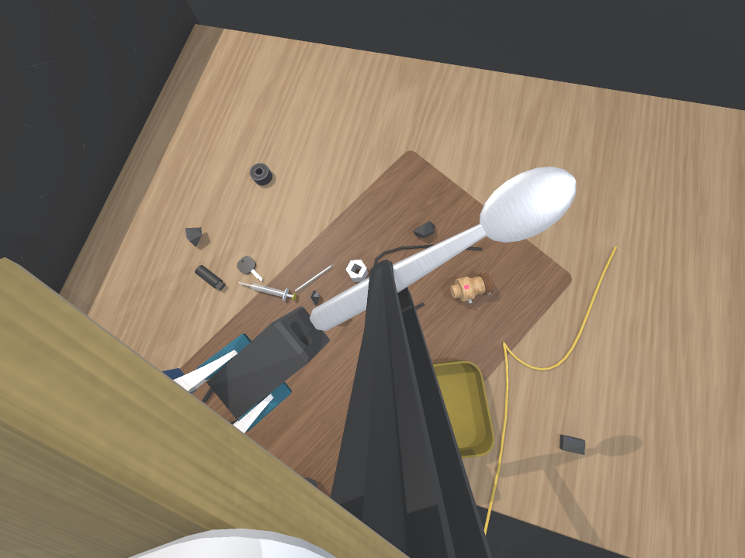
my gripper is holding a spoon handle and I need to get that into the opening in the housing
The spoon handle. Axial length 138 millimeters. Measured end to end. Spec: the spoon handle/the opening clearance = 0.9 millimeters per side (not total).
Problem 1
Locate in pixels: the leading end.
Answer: [314, 322]
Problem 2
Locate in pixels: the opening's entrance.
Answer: [301, 333]
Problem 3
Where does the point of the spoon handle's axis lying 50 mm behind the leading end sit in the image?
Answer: [393, 279]
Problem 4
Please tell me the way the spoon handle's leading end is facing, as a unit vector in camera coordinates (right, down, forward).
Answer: [-0.84, 0.48, 0.25]
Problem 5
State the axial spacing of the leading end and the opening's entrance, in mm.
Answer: 7 mm
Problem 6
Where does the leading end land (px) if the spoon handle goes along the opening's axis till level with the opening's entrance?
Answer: [305, 330]
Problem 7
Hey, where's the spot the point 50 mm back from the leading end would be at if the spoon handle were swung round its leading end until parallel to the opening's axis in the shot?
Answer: [382, 265]
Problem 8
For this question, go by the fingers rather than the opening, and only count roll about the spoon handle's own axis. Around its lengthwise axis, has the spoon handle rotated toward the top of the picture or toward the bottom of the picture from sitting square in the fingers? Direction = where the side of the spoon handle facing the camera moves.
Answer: Up
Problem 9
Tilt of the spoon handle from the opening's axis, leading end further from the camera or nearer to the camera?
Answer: Nearer
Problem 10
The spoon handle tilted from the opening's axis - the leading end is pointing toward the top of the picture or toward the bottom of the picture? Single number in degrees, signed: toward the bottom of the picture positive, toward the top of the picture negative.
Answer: -10
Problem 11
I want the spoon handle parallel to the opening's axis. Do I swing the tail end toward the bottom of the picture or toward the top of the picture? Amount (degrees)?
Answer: Up, 10 deg
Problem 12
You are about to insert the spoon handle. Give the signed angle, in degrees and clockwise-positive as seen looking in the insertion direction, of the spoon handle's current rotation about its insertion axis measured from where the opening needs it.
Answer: -8°
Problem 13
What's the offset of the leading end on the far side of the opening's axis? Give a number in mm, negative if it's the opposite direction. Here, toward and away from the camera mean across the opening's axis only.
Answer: 4
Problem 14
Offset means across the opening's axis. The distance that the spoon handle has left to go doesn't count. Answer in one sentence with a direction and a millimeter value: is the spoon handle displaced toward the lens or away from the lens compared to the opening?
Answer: It is displaced 4 mm away from the lens.
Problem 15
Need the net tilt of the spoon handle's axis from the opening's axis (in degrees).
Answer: 11 deg
